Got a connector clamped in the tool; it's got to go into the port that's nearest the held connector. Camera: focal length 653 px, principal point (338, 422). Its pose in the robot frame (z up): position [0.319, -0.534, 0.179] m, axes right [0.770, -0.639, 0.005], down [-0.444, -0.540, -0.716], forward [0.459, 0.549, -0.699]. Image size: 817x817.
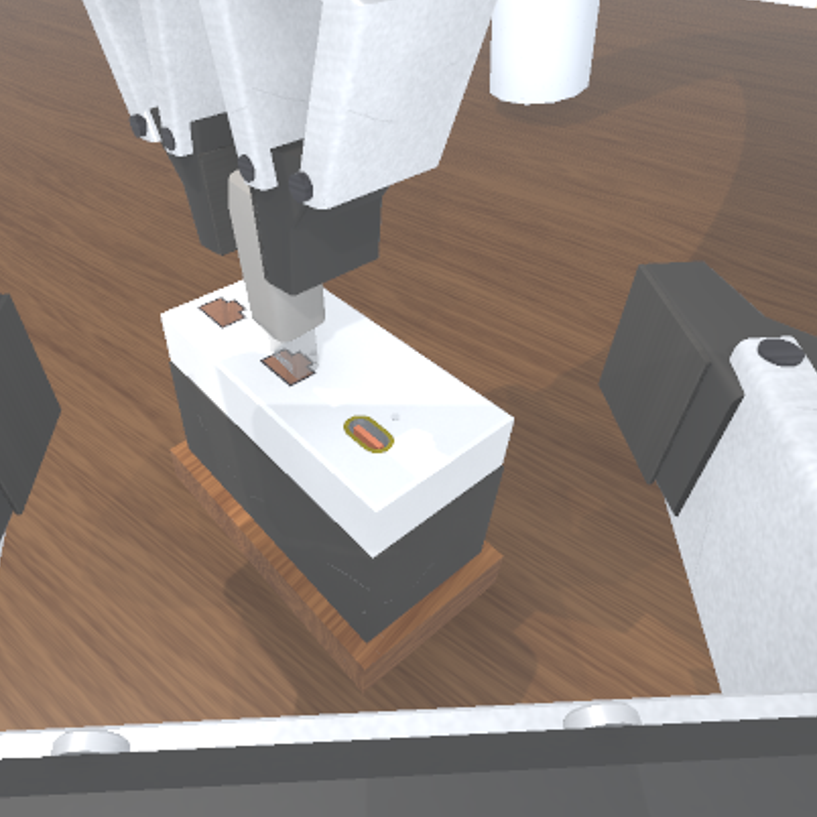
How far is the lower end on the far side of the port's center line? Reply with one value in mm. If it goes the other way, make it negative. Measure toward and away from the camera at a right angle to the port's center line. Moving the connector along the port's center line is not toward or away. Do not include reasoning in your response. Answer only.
1
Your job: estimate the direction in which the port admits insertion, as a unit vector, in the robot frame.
[0.00, 0.00, -1.00]
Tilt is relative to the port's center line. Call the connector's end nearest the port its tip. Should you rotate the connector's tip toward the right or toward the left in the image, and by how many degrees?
Toward the left, 4°
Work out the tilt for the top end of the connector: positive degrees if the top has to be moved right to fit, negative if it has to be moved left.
+4°
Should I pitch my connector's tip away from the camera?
No.
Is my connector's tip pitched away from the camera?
Yes.
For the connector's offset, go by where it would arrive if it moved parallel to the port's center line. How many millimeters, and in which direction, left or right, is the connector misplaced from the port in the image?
2 mm, right
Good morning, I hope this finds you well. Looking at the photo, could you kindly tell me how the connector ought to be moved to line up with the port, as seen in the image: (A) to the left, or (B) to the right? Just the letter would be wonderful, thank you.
A
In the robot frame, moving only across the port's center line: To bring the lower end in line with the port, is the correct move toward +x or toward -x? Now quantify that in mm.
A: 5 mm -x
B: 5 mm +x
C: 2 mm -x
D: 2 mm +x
C
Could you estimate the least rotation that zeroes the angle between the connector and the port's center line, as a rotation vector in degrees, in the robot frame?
[-3, 7, 0]
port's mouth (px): (287, 366)
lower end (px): (295, 361)
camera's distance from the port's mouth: 16.9 cm
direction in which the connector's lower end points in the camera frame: [0.06, 0.63, 0.77]
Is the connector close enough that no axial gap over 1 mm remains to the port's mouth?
yes
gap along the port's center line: 1 mm
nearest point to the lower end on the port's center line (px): (287, 364)
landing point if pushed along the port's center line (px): (295, 364)
